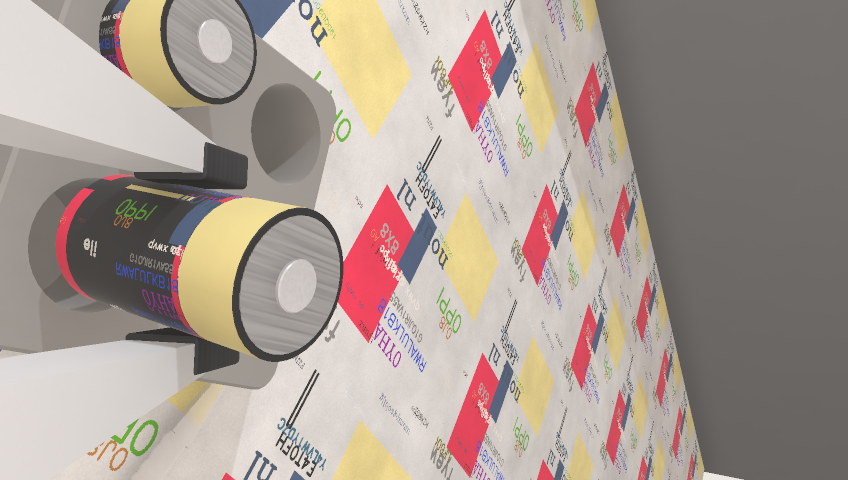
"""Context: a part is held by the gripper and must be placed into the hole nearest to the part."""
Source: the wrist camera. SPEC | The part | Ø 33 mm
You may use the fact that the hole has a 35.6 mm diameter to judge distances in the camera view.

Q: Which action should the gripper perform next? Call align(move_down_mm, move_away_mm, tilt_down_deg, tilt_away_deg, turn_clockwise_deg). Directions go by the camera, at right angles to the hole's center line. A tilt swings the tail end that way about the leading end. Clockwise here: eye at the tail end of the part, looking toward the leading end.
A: align(2.2, 0.7, -7, 1, 0)
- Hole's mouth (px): [95, 245]
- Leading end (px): [118, 238]
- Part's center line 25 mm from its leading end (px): [182, 255]
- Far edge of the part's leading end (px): [172, 242]
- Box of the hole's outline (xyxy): [28, 177, 152, 312]
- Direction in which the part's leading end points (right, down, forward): [-0.84, -0.16, 0.52]
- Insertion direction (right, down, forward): [-0.86, -0.04, 0.51]
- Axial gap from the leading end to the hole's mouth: 1.0 cm
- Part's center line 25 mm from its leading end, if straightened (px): [185, 242]
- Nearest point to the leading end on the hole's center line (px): [120, 247]
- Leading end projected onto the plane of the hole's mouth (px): [93, 236]
